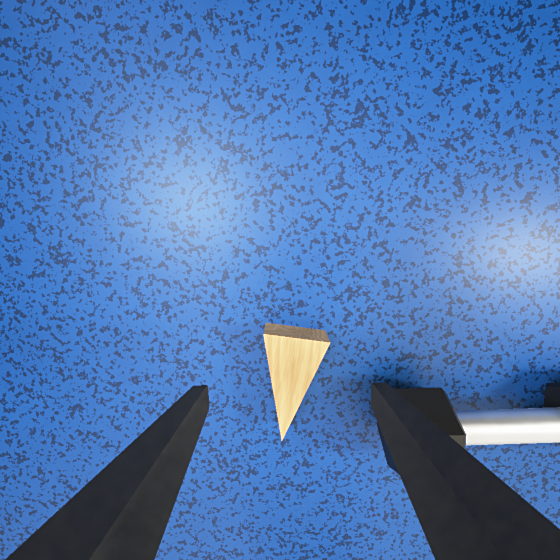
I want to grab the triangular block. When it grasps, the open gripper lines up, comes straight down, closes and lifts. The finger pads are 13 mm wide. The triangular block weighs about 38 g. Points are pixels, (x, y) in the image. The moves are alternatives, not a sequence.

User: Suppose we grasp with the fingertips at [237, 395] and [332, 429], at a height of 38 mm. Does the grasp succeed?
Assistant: No

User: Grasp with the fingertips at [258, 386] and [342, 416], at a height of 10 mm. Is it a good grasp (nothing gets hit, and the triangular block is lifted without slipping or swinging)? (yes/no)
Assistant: yes

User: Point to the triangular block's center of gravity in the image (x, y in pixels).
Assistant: [291, 365]
